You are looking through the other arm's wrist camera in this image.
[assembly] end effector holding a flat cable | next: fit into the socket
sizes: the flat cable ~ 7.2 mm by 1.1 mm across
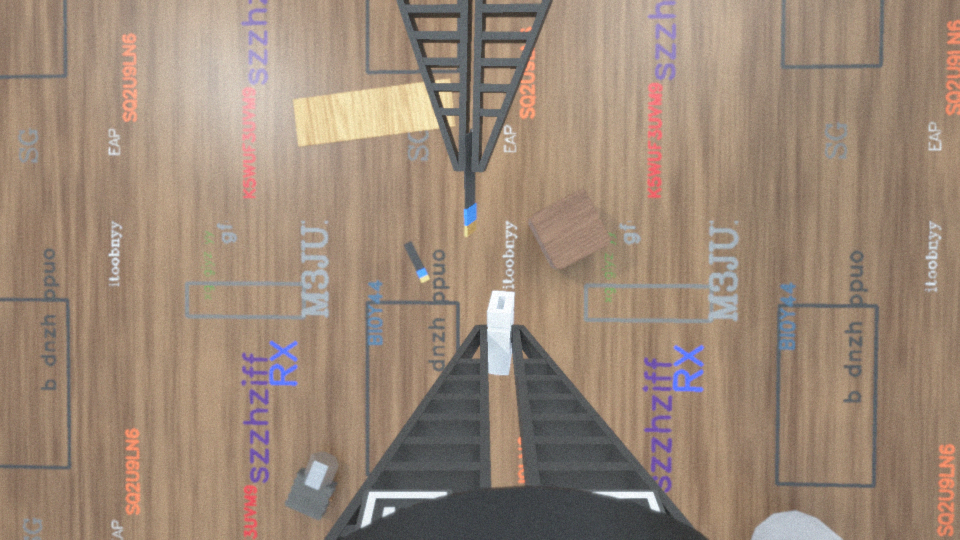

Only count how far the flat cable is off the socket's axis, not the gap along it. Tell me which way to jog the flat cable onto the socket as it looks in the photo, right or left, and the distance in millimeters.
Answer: Right, 10.2 millimeters
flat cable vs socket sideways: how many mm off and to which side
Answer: 10.2 mm, left
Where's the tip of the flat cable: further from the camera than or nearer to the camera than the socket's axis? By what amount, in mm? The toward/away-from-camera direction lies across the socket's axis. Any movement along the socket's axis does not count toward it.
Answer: 31.0 mm further
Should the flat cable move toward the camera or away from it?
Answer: toward
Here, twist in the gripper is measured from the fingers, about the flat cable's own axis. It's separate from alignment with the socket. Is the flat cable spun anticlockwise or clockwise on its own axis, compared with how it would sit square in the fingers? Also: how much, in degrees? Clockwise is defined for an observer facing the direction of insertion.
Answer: 16.1 degrees clockwise
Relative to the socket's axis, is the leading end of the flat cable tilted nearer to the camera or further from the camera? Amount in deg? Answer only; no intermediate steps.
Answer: 0.1 degrees further
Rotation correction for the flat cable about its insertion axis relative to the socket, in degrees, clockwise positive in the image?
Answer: -17.0
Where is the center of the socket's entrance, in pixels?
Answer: [501, 301]
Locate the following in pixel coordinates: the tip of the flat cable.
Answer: [470, 233]
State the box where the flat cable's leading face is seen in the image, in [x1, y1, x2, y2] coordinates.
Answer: [464, 229, 476, 236]
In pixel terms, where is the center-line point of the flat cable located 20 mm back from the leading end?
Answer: [469, 177]
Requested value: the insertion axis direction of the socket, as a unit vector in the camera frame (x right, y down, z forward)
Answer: [0.00, 0.90, 0.45]
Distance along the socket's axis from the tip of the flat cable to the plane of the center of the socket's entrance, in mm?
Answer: 9.9 mm
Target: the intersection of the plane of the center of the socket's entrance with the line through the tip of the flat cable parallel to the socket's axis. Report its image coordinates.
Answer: [470, 258]
